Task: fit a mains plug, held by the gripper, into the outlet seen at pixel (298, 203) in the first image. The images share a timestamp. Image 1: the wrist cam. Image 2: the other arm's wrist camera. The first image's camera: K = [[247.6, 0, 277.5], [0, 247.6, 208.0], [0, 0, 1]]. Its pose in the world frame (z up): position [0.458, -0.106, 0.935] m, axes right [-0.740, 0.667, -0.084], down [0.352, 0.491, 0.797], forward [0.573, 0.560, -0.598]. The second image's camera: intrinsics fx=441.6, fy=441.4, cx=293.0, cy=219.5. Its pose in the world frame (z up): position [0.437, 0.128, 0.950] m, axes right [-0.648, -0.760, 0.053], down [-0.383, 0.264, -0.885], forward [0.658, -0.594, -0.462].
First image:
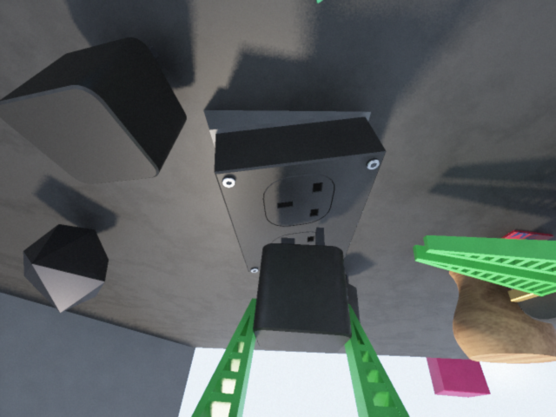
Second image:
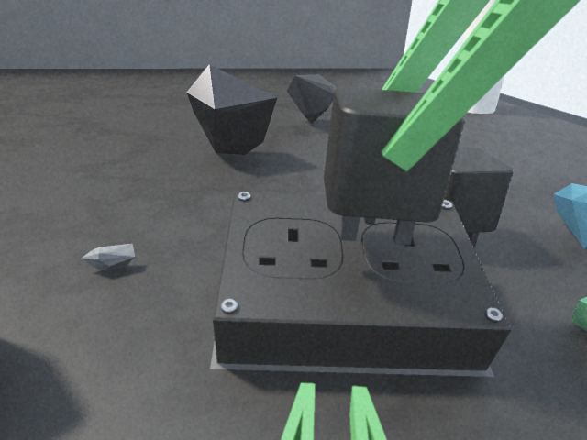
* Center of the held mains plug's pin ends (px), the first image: [300, 239]
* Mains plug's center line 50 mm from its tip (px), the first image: [299, 333]
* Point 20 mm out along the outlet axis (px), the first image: [305, 234]
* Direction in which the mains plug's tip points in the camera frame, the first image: [0.07, -0.78, 0.62]
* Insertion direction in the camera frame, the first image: [-0.13, -0.79, 0.60]
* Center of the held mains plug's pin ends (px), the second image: [371, 229]
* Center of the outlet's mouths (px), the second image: [411, 250]
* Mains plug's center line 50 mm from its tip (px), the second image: [393, 112]
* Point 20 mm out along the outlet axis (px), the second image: [422, 215]
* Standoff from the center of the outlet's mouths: 11 mm
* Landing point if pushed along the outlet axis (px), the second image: [366, 248]
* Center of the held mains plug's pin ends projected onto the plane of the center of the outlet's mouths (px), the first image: [297, 223]
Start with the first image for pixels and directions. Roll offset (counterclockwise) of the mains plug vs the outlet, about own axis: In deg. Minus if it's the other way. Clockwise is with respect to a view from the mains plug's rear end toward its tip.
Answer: -1
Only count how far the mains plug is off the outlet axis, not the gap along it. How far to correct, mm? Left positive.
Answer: -3 mm
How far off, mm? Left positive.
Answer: 3 mm
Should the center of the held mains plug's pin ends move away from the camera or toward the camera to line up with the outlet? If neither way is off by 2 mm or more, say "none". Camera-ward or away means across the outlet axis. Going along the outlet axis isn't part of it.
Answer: Toward
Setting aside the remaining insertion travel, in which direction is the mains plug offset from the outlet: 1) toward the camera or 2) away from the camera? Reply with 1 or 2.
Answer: 2
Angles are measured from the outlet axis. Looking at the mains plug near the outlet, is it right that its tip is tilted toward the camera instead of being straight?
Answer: No
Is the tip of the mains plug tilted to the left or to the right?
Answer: The tip is tilted to the right.
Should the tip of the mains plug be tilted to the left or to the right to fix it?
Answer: The tip should be tilted to the left.
